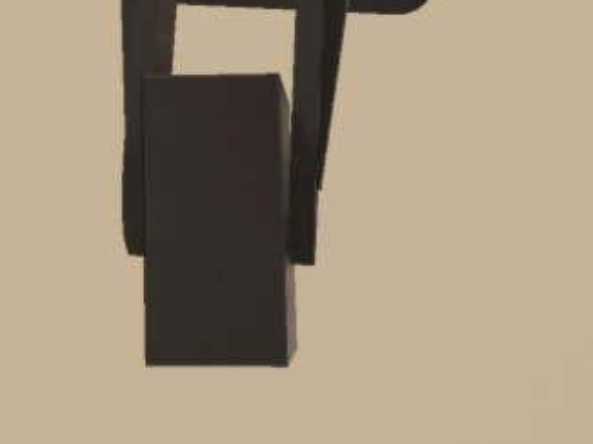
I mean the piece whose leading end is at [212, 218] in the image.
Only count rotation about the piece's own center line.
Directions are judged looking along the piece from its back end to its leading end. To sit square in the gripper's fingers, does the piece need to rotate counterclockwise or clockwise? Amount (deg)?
Counterclockwise, 3 degrees
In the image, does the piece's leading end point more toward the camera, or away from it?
Toward
